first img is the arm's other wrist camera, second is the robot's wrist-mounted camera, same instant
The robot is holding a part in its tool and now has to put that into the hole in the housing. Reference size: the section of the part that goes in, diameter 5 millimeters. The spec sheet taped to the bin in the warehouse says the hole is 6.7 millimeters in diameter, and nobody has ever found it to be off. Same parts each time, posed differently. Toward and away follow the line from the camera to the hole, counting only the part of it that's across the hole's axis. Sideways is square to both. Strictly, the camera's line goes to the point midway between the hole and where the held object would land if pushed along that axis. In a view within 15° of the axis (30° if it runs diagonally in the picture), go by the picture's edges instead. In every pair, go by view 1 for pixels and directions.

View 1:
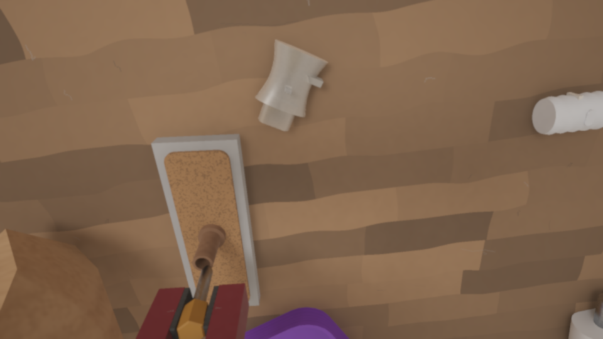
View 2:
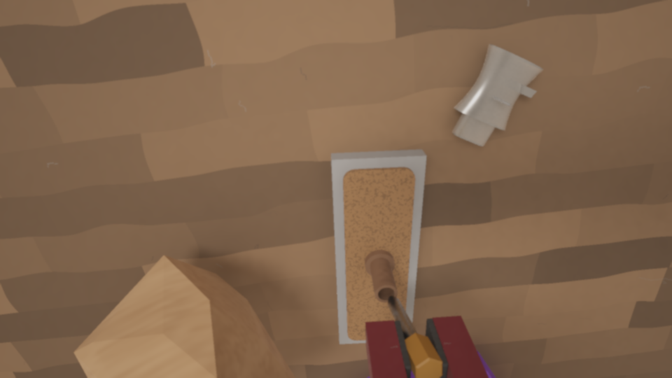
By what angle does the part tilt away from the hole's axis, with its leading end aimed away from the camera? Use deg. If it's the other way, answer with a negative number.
13.1
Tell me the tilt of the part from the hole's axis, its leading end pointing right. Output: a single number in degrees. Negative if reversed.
-1.6
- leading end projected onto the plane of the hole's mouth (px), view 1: [208, 267]

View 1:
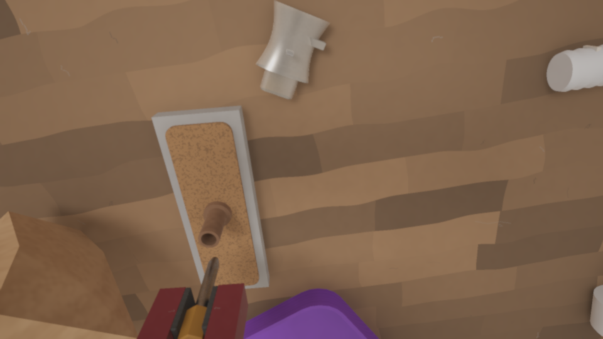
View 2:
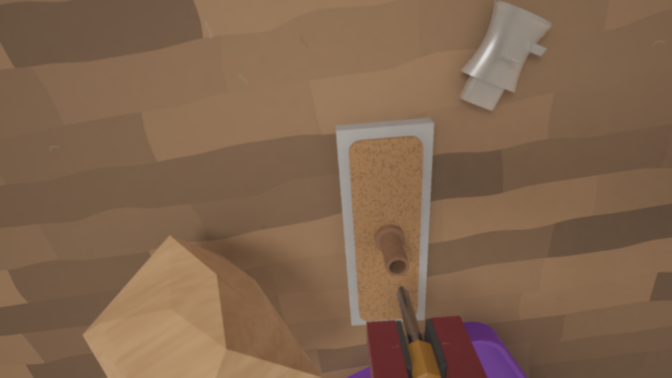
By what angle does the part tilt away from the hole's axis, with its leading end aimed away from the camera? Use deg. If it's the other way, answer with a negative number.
-1.8
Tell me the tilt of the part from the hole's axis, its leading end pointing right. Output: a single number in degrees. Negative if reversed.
-0.8
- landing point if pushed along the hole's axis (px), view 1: [215, 256]

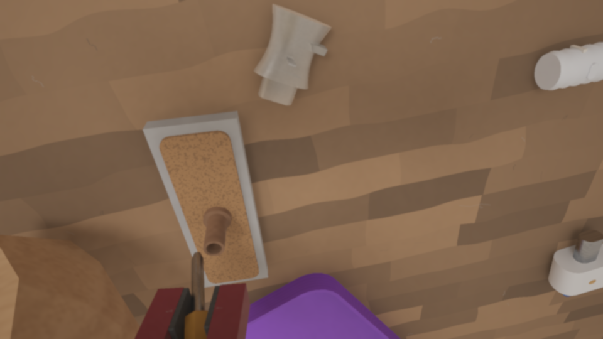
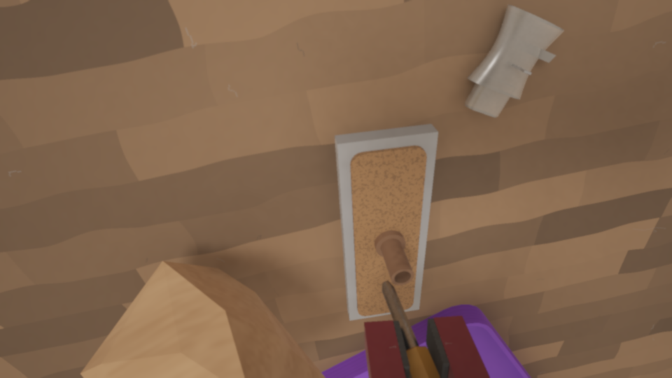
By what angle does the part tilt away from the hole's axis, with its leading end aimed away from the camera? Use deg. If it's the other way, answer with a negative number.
-6.2
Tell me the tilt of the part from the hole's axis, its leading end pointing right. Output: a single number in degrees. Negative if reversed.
-8.3
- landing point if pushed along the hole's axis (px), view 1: [197, 251]

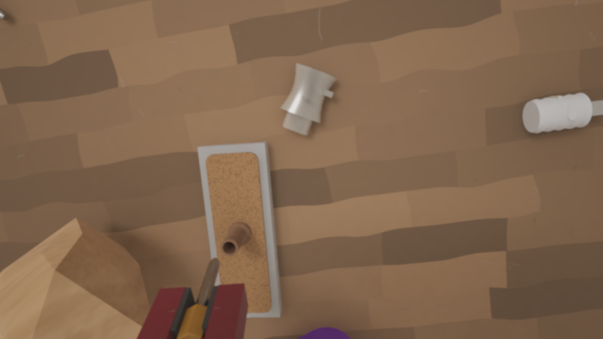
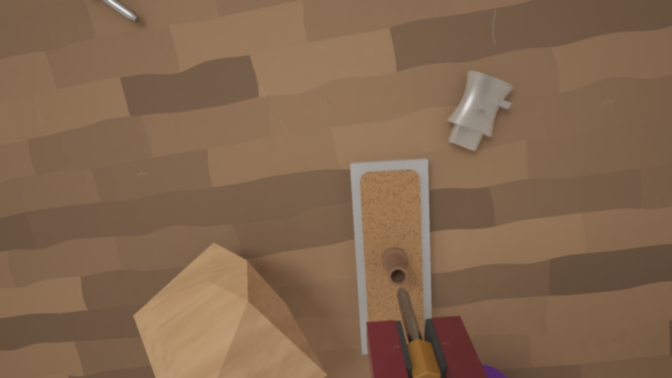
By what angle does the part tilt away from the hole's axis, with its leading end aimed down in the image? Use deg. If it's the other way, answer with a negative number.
-16.3
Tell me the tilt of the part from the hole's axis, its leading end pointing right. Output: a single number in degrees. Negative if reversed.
-6.3
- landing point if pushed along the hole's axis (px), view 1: [228, 243]

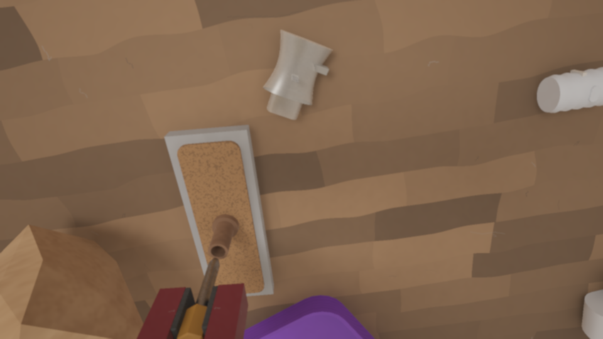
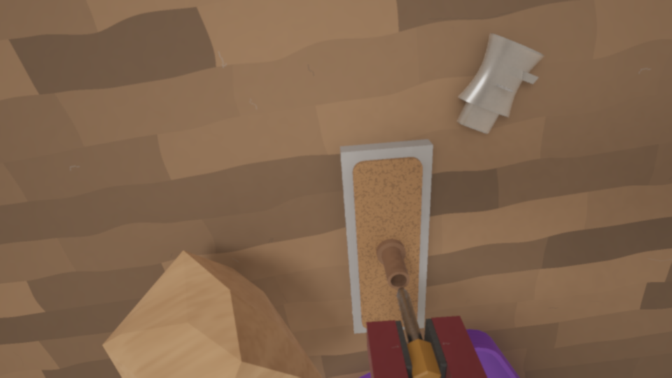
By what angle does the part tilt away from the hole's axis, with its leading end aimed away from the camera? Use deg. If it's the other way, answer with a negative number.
0.0
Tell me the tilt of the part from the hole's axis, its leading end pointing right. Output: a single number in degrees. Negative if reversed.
0.0
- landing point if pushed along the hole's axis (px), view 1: [218, 251]
